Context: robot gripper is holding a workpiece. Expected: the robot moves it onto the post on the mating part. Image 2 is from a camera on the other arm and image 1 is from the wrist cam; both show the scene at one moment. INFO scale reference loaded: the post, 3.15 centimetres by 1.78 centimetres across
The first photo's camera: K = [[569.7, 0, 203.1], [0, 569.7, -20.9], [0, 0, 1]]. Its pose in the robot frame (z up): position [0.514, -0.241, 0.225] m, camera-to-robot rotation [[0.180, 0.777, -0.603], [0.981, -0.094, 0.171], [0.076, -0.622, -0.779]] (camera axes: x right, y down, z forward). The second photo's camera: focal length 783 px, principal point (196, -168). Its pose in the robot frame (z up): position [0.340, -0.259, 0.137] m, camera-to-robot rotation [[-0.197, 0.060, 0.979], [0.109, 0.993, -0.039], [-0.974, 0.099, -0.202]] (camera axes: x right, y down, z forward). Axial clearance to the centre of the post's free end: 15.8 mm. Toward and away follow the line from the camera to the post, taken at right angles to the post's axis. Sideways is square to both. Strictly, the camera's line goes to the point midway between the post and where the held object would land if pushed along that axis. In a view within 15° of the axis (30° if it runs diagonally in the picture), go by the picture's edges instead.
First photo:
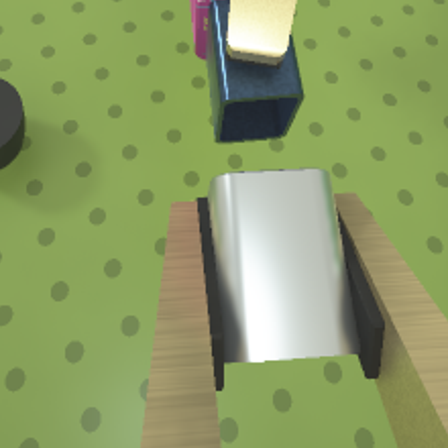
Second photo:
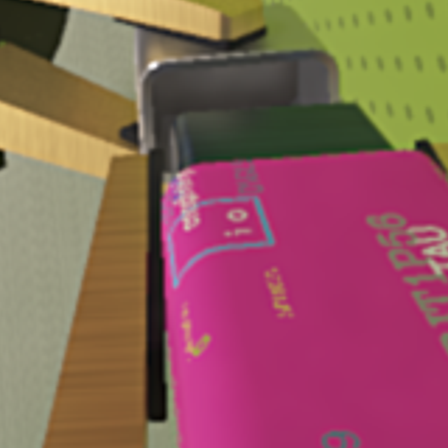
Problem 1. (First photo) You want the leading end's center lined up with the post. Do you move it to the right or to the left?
right
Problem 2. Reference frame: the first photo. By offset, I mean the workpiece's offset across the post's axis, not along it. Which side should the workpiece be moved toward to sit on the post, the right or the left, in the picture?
right
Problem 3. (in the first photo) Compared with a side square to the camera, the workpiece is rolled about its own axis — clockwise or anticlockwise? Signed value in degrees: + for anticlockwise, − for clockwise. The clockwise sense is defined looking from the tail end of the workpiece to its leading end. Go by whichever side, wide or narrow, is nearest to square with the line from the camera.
-9
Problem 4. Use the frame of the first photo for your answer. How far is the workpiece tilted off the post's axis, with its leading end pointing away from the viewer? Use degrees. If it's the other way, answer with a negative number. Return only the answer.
1
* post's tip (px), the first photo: (256, 121)
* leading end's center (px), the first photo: (261, 192)
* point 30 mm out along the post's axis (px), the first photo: (277, 267)
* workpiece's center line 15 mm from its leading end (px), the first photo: (269, 271)
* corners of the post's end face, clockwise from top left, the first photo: (220, 100), (306, 92), (284, 138), (214, 144)
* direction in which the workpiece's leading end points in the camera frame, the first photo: [-0.06, -0.84, 0.54]
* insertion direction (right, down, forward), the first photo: [-0.10, -0.84, 0.53]
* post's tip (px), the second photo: (270, 162)
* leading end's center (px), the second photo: (242, 116)
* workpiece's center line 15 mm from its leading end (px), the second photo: (229, 84)
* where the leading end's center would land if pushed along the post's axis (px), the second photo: (258, 154)
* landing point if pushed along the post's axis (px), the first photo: (250, 119)
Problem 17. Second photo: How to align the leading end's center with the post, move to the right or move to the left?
right
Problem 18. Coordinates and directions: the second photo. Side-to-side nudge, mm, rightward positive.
1.2 mm
